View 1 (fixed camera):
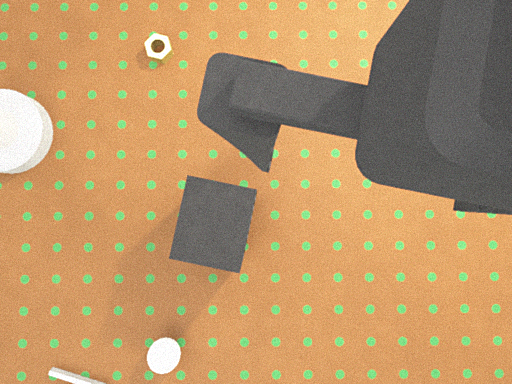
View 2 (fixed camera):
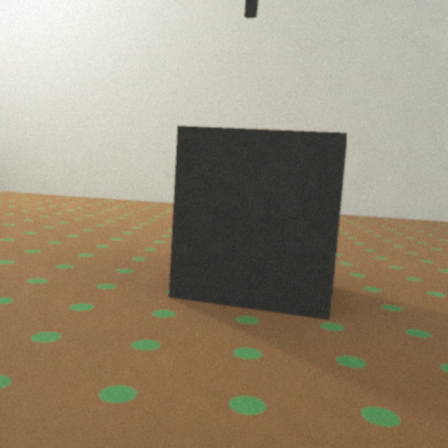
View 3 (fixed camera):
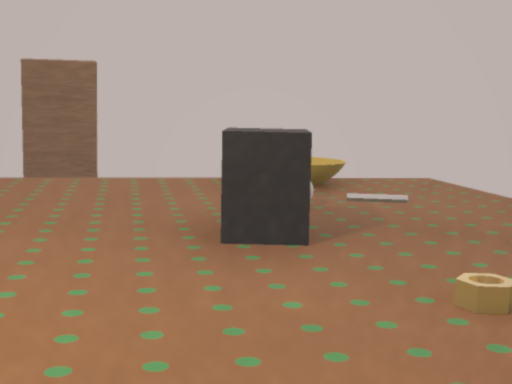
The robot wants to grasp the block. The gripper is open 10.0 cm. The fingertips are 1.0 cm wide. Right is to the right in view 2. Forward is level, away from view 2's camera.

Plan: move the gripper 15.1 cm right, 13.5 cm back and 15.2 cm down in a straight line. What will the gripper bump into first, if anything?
Nothing
